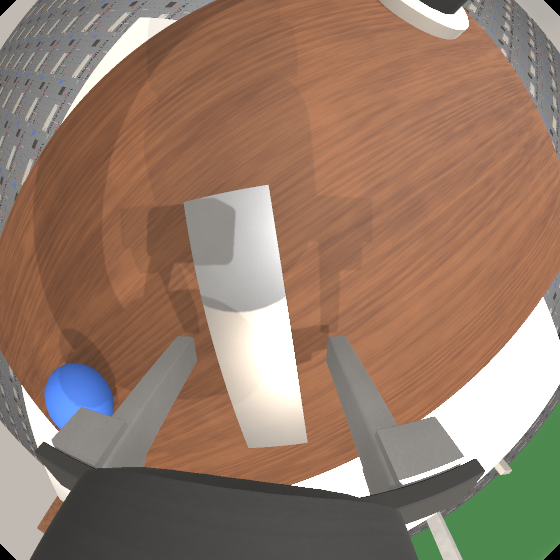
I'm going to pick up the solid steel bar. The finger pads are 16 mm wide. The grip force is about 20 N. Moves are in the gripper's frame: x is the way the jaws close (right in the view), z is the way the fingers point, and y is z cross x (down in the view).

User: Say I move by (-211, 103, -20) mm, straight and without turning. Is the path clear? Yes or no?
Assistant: No

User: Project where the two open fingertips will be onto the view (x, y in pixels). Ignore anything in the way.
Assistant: (35, 418) and (75, 439)

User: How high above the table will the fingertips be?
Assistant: 36 mm
